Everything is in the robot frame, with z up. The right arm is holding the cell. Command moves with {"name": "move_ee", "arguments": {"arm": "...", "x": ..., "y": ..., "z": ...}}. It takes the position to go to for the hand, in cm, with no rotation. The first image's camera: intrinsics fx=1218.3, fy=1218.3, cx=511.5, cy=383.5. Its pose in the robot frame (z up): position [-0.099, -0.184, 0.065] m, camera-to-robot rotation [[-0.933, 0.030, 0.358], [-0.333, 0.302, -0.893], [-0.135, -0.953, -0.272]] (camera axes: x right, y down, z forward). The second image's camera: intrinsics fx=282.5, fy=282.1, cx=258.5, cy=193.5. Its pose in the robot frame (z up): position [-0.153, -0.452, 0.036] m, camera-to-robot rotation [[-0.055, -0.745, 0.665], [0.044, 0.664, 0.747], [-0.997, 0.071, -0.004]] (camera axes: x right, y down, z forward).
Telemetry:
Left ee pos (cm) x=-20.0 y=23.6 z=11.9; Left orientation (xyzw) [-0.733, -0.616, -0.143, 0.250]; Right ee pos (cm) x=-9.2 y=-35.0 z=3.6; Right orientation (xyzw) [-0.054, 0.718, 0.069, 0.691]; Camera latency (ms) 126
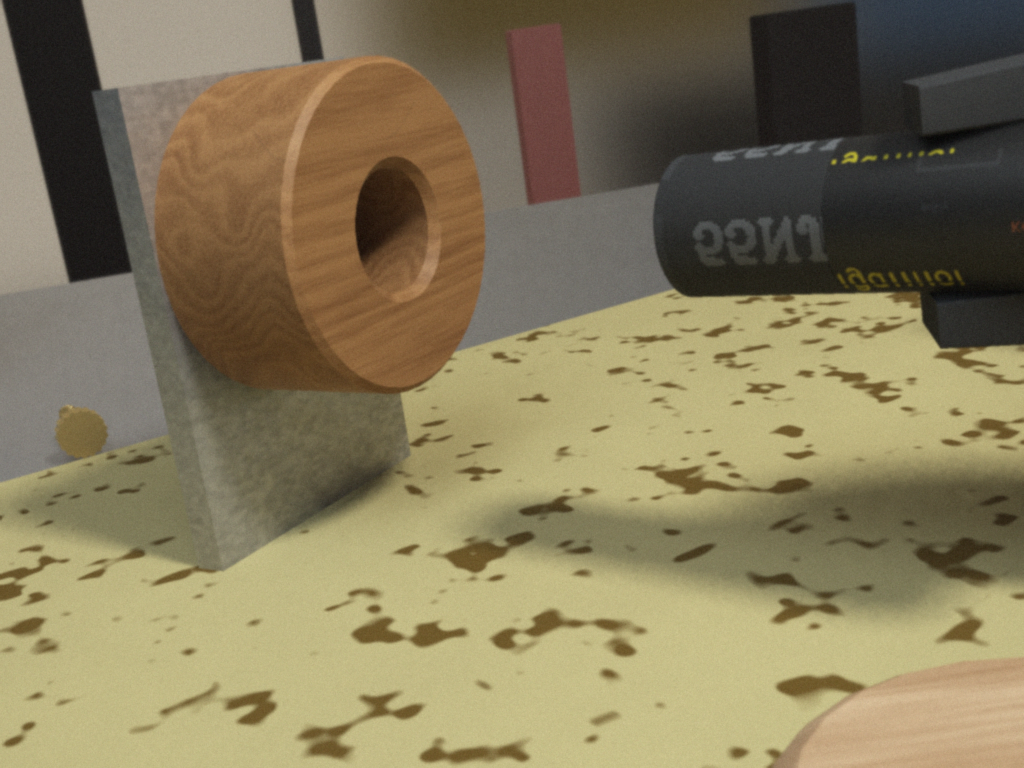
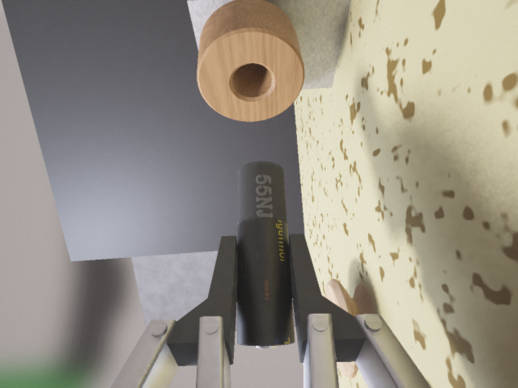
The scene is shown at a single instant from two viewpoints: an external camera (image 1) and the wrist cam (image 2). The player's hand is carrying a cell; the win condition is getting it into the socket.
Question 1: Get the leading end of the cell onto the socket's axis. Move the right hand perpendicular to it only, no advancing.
{"name": "move_ee", "arguments": {"arm": "right", "x": -9.3, "y": -35.5, "z": 3.7}}

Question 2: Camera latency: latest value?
126 ms

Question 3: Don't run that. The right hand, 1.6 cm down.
{"name": "move_ee", "arguments": {"arm": "right", "x": -9.2, "y": -35.0, "z": 2.0}}
